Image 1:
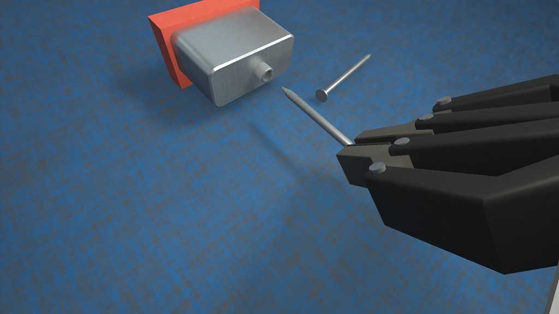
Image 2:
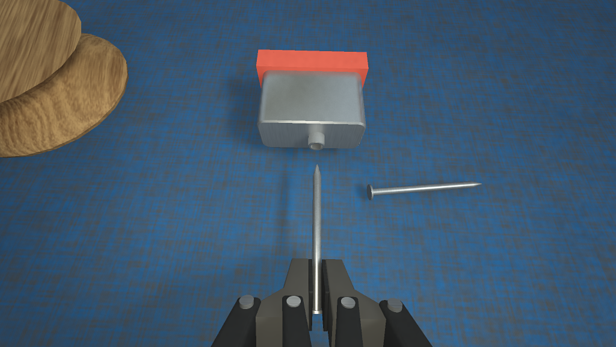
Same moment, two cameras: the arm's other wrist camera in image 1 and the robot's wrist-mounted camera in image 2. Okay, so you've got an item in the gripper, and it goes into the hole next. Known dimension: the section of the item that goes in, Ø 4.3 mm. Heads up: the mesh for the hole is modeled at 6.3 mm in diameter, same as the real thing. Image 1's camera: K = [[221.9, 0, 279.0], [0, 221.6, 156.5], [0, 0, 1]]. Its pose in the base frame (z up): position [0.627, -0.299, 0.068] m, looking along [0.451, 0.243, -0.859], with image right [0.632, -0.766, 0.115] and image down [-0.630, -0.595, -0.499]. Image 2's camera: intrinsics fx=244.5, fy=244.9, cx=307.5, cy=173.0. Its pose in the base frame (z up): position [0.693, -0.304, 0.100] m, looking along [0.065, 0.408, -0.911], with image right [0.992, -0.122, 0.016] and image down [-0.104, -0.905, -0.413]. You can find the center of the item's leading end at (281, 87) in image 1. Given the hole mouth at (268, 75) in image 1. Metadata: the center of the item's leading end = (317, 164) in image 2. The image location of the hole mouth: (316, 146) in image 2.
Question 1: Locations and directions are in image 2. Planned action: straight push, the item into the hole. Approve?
Yes. It's lined up and straight, so guide it straight in.
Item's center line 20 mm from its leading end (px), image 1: (307, 109)
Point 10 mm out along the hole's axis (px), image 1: (280, 86)
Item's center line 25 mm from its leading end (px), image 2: (316, 210)
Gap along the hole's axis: 11.0 mm
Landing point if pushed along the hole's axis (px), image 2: (317, 146)
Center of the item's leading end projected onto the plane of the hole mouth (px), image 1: (268, 75)
